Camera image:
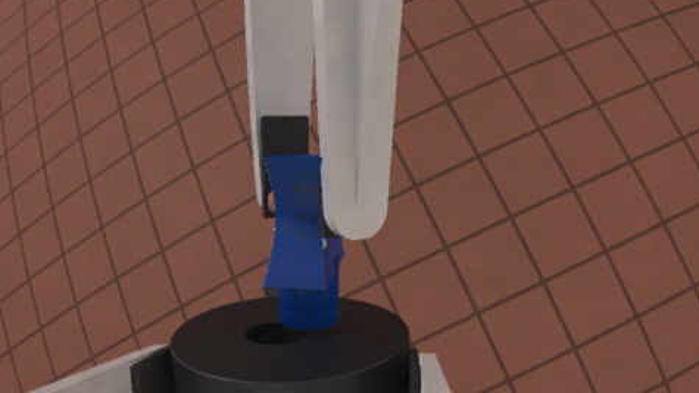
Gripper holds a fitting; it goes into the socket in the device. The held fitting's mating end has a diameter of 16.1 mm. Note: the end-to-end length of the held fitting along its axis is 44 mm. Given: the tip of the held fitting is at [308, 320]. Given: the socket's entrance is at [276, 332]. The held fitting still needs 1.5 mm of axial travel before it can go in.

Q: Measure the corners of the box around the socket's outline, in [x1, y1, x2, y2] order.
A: [245, 321, 308, 344]
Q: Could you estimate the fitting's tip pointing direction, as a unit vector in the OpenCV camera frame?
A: [-0.05, 0.95, 0.30]
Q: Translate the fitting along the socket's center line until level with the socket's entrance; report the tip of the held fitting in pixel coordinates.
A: [308, 325]
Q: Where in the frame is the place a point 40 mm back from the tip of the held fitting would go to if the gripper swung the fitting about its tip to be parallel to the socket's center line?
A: [304, 170]
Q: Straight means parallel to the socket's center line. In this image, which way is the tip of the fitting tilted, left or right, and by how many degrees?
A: Left, 2 degrees
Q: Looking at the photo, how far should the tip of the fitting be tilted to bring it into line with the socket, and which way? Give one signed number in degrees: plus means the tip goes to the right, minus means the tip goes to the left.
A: 2°
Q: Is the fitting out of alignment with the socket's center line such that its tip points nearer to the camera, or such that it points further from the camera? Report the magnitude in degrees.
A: nearer, 1°
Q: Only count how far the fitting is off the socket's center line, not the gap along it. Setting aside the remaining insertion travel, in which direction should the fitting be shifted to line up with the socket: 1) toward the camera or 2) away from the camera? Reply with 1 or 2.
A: 1
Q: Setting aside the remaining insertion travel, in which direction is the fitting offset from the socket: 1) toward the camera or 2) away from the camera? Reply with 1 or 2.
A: 2
